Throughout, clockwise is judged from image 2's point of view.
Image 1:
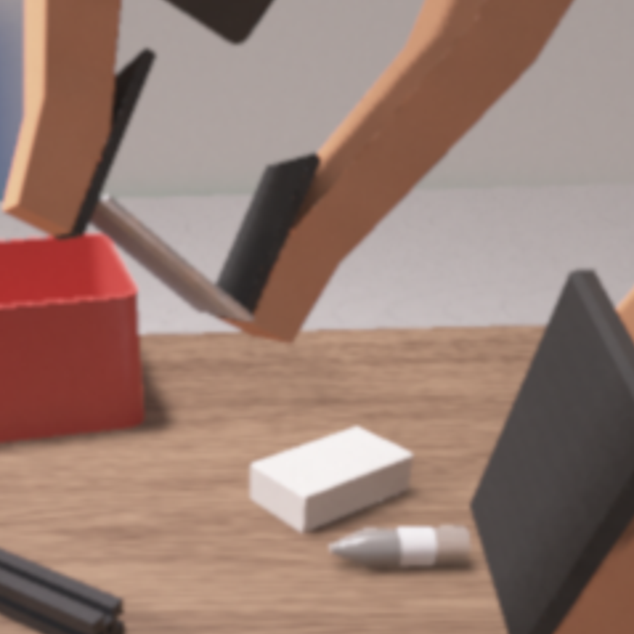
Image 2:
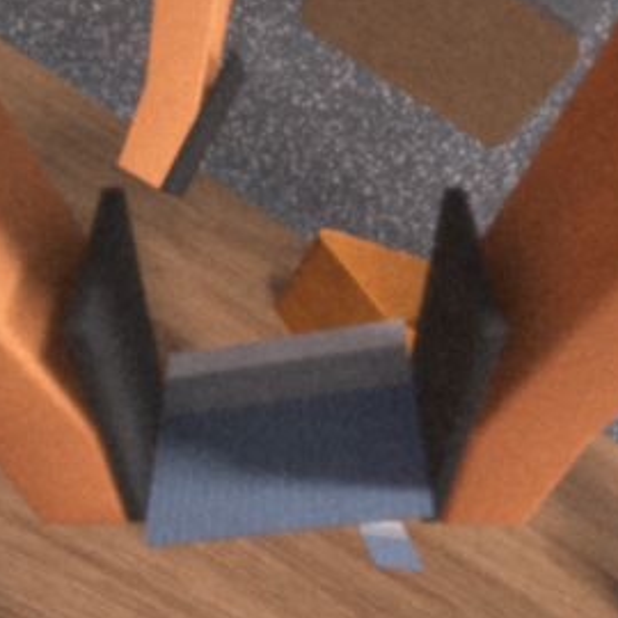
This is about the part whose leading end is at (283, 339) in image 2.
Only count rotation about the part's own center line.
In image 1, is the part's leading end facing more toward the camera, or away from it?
Toward
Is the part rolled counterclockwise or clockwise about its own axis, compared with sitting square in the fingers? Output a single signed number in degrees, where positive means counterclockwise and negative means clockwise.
+12
